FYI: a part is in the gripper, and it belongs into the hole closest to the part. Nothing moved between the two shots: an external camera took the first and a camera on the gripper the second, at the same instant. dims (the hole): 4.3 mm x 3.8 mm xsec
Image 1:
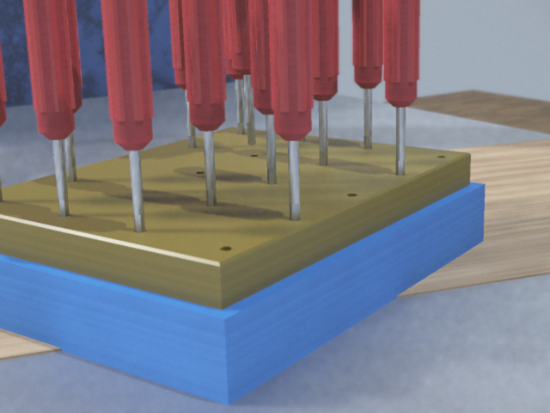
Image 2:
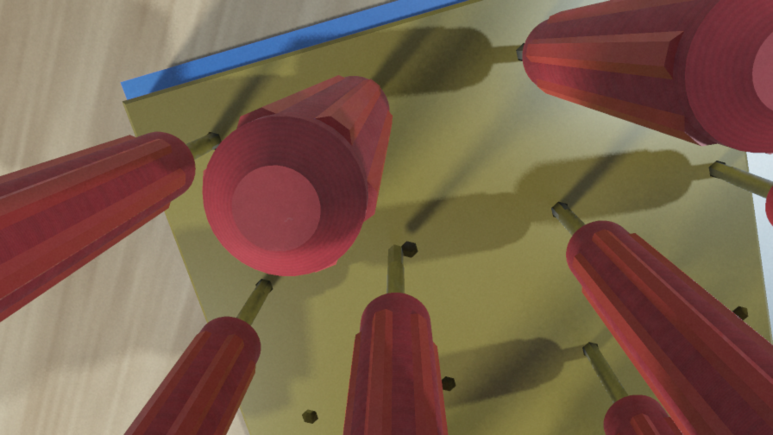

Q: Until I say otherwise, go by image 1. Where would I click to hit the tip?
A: x=252, y=144
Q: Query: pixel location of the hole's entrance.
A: x=254, y=155
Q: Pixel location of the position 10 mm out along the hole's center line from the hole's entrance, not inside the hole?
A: x=253, y=133
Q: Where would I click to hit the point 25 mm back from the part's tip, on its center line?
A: x=248, y=87
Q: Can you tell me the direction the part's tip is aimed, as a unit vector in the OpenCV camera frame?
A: [0.06, 0.95, 0.31]
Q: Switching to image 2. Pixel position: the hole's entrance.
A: x=409, y=249
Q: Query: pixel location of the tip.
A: x=395, y=251
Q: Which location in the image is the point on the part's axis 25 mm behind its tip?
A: x=395, y=300
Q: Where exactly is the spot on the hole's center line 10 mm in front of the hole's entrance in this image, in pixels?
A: x=409, y=264
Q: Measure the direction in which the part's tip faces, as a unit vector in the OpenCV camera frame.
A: [0.00, -0.31, 0.95]
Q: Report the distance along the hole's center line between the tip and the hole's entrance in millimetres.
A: 4 mm
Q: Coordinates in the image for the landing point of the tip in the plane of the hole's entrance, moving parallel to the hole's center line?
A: x=396, y=244
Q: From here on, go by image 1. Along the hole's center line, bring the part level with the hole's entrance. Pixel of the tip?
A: x=252, y=154
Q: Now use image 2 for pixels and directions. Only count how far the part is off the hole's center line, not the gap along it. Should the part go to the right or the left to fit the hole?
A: It should go to the right.
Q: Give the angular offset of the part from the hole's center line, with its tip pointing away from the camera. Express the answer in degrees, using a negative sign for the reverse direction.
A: -3
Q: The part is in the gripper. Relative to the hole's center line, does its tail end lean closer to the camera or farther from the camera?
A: farther
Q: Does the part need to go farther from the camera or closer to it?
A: Farther from the camera, by 1 mm.
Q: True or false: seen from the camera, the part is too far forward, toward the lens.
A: True
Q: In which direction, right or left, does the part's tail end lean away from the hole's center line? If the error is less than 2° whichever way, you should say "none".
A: none
